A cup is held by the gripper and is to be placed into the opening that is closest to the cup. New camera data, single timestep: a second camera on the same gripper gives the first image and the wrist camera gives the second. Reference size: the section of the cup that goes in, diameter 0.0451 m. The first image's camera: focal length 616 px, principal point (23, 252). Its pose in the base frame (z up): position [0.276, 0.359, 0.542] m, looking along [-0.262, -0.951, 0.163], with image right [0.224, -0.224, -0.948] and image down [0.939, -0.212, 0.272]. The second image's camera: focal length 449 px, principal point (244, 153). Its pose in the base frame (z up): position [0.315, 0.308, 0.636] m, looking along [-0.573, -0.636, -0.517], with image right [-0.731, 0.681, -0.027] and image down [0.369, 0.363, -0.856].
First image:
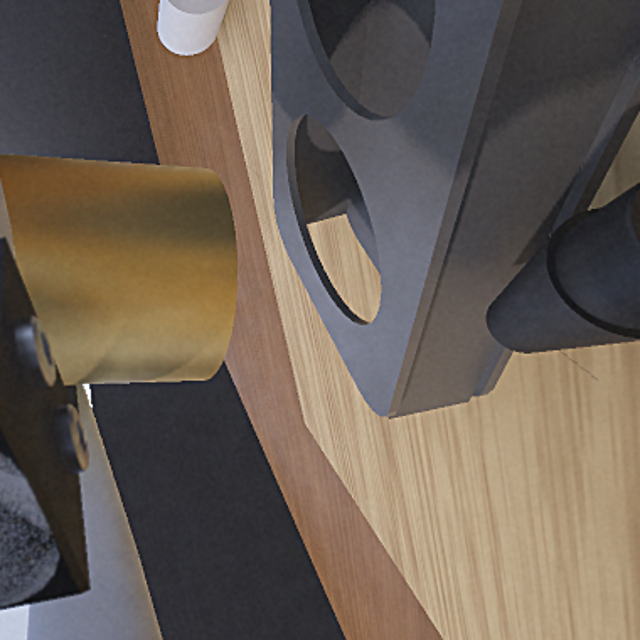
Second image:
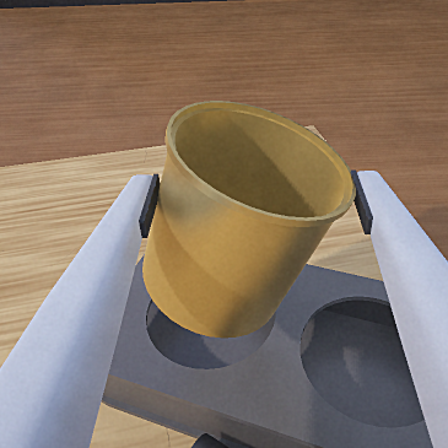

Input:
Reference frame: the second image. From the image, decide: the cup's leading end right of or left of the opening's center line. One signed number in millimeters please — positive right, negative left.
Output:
1.7
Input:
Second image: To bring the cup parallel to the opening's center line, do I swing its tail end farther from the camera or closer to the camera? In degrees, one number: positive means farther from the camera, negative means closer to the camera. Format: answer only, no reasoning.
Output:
4
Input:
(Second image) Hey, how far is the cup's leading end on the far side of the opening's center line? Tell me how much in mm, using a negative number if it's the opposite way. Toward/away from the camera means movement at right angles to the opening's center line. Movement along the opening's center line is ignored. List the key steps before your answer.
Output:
The second image: leading end at (212, 275), opening at (211, 309)
The first image: leading end at (200, 273), opening at (327, 219)
Let g be the gap along the axis, d the offset away from the second image's camera, and s the offset to the right in the second image
s ≈ 1.7 mm
In the second image it looks 10.3 mm out along the axis: 0.64 g + 0.77 d - 0.01 s = 10.3
In the first image it looks 26.7 mm out along the axis: 0.96 g + 0.26 d - 0.12 s = 26.7
Solving: g = 31.5 mm, d = -12.8 mm
Final answer: -12.8
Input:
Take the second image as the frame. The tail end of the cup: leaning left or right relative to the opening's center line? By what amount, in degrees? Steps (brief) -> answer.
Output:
Leading end at (212, 275)
30 mm back along its center line: (242, 205)
If it were straight, that would be at (206, 200)
The difference has a component of 35.0 px right
At about 3.48 px/mm, that's 35.0 / 3.48 = 10.1 mm
Its tail end leans asin(10.1 / 30) = 20° that way, so its leading end points left
Final answer: 20° right
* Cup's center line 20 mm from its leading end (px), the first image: (107, 271)
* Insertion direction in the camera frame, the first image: [0.95, -0.27, -0.16]
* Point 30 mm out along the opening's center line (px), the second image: (205, 251)
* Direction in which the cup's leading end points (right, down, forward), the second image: [-0.31, 0.81, 0.50]
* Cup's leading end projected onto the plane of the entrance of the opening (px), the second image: (218, 338)
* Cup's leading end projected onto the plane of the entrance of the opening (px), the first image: (351, 233)
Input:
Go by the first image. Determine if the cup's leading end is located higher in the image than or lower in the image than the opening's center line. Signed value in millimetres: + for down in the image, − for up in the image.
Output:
4.1
